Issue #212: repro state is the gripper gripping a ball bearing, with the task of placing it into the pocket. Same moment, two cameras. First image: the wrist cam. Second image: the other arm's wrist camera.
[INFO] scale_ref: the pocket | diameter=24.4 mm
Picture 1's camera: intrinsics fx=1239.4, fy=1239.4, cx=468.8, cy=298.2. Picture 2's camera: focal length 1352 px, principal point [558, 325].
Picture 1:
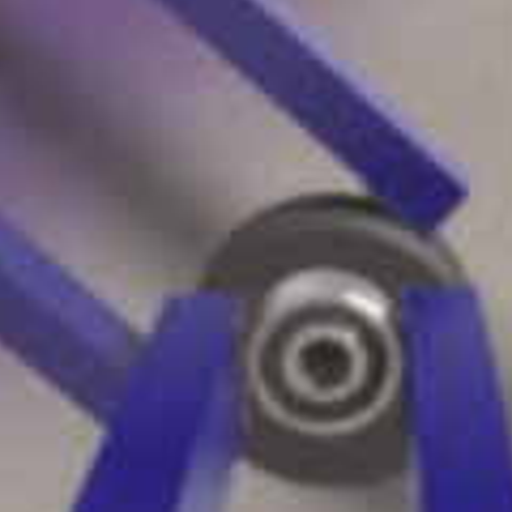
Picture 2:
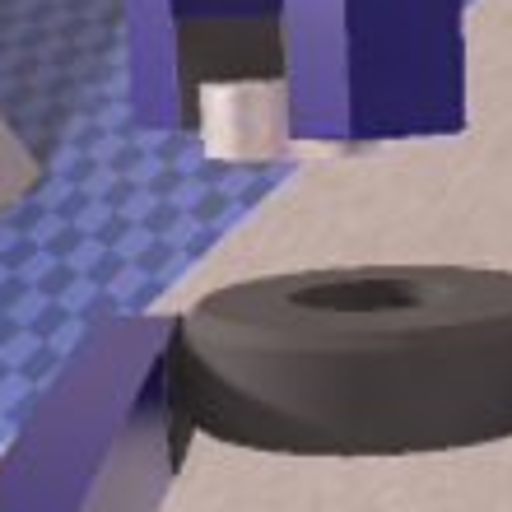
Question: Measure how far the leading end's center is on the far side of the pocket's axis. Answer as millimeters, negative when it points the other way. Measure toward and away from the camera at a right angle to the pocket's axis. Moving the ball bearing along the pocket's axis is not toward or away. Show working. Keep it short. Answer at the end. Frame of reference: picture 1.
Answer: Picture 1: leading end at [326, 341], pocket at [335, 358]
Picture 2: leading end at [296, 152], pocket at [373, 294]
Let g be the gap along the axis, d the offset away from picture 1's camera, and s the offset to the right in picture 1
s ≈ -1.8 mm
In picture 1 it looks -2.7 mm out along the axis: 0.4 g + 0.92 d + 0.01 s = -2.7
In picture 2 it looks 19.6 mm out along the axis: 0.98 g + 0.1 d + 0.15 s = 19.6
Solving: g = 21.5 mm, d = -12.3 mm
Final answer: -12.3
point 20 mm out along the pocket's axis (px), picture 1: [332, 405]
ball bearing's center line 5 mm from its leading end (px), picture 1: [325, 353]
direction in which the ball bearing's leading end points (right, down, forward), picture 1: [-0.07, -0.35, 0.93]
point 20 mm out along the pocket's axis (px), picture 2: [367, 156]
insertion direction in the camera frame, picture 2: [0.01, 0.98, 0.21]
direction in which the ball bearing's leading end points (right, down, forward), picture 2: [0.01, 0.98, 0.21]
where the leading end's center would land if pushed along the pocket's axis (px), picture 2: [305, 307]
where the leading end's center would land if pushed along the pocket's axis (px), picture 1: [331, 294]
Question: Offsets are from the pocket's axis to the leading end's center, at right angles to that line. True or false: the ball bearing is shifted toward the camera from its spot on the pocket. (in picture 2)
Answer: True
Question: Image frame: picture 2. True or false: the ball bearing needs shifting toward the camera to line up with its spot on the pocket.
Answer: False
